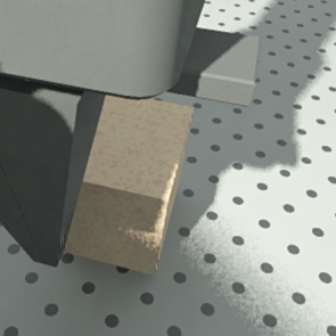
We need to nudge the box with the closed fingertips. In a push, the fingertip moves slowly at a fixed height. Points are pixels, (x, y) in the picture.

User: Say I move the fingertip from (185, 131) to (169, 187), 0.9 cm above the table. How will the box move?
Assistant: It slides, and turns clockwise by about 5° (seen from above).
